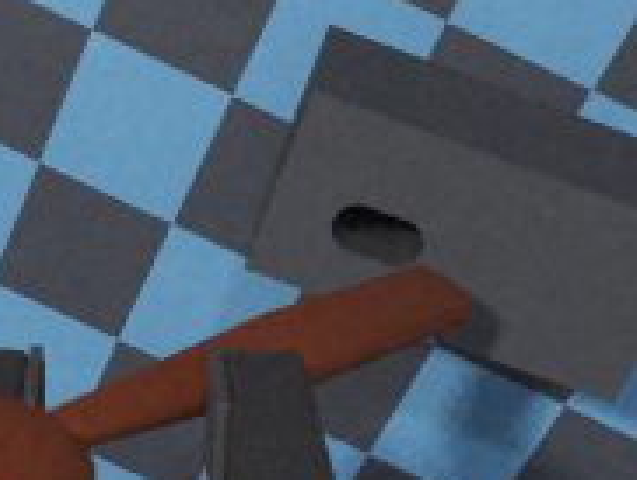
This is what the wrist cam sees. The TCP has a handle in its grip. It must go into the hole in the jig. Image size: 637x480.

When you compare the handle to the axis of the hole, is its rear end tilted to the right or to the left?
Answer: Left
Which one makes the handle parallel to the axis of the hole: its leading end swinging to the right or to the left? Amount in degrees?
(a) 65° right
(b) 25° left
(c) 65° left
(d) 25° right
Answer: b
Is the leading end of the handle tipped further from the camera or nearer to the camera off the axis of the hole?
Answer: Further
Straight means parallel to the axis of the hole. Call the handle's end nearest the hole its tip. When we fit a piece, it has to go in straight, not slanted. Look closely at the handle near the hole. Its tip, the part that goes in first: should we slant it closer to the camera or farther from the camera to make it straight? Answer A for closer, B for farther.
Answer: A
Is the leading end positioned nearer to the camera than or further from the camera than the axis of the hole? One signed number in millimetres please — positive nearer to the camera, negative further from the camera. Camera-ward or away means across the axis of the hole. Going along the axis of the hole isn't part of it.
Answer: -5.8
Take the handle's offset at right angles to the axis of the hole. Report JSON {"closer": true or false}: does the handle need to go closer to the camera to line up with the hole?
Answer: {"closer": true}
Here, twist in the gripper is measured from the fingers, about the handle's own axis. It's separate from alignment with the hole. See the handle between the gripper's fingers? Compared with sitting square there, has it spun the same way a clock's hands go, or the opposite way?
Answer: It has spun the same way as a clock's hands, by 26°.
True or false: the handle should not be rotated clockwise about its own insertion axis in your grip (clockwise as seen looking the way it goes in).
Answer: True
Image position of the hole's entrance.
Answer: [377, 236]
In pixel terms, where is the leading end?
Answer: [448, 291]
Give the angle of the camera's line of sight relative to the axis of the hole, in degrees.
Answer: 23
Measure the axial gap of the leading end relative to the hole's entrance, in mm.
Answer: 10.0
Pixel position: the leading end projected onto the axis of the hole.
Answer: [376, 259]
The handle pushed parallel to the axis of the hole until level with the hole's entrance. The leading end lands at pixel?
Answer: [448, 267]
